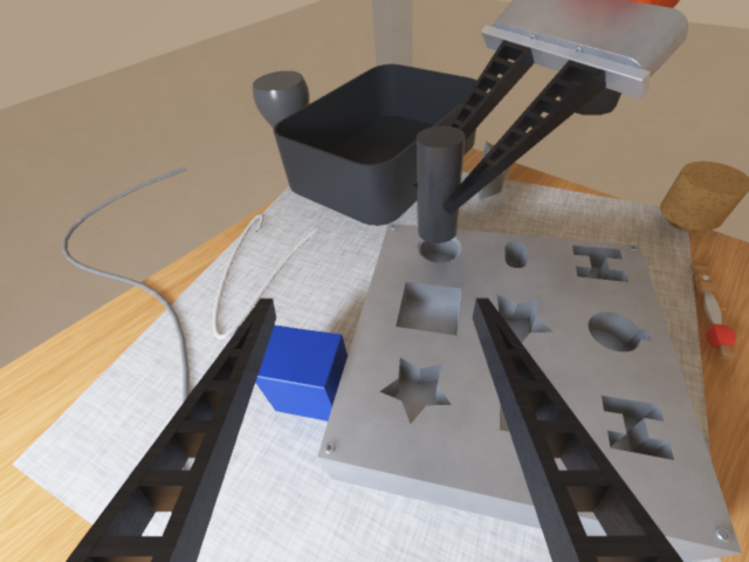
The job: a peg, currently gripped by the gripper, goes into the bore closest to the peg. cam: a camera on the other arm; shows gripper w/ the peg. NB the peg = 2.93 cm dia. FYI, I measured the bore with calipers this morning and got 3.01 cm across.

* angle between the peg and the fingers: 55°
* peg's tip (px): (437, 230)
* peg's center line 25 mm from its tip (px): (438, 202)
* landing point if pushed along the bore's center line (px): (436, 247)
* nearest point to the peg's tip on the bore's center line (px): (440, 230)
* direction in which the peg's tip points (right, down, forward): [0.09, 0.70, 0.71]
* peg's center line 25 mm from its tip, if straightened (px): (439, 203)
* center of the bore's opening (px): (439, 247)
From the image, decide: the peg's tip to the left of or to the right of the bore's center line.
left
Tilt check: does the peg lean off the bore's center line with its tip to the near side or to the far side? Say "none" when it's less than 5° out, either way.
none
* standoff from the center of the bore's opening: 17.0 mm
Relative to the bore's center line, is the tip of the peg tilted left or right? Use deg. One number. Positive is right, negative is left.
1
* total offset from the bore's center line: 2.4 mm
